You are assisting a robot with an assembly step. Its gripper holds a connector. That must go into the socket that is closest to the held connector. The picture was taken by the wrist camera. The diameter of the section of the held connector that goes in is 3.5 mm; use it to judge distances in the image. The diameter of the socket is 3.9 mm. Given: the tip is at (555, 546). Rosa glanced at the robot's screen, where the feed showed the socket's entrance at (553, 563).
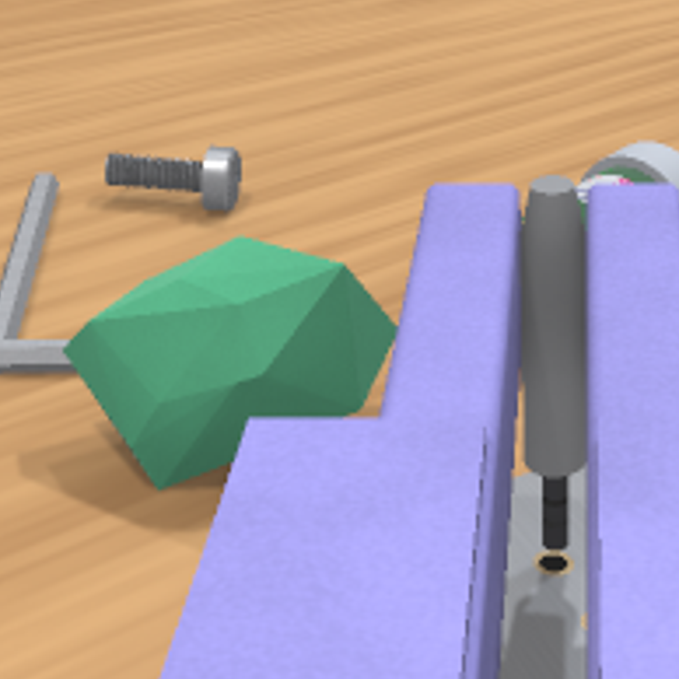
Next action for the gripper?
Tilt the connector's top 5° to the right, pivoting on its tip. Then guide it straight in.
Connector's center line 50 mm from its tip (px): (552, 212)
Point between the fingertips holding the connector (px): (553, 264)
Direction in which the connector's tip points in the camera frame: [0.00, 0.91, 0.41]
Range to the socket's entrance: 22.7 cm
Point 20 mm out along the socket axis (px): (565, 437)
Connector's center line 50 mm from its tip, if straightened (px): (586, 208)
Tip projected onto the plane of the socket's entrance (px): (554, 564)
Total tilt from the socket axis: 5°
